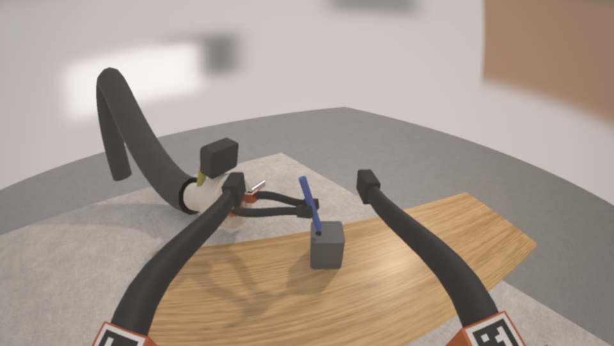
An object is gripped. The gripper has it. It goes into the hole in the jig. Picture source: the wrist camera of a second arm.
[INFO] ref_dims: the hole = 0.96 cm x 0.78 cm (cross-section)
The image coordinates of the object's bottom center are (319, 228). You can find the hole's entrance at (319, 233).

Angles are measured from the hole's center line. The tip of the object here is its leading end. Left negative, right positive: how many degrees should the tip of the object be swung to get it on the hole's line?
-16.6°
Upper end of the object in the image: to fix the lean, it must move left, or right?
right
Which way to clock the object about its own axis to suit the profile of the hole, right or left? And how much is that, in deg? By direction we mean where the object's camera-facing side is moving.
Can't tell exactly from this view: probably between 16.0 degrees right and 69.0 degrees right. A closer look or another angle would help.
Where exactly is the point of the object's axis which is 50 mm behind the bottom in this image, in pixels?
(307, 193)
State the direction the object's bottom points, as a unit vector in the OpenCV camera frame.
[0.28, 0.88, 0.38]
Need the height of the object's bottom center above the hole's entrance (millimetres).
9.9 mm
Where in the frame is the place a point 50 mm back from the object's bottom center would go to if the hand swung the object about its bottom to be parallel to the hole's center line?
(320, 192)
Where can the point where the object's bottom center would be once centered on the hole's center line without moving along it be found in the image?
(319, 226)
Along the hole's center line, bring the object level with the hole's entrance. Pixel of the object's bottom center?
(318, 235)
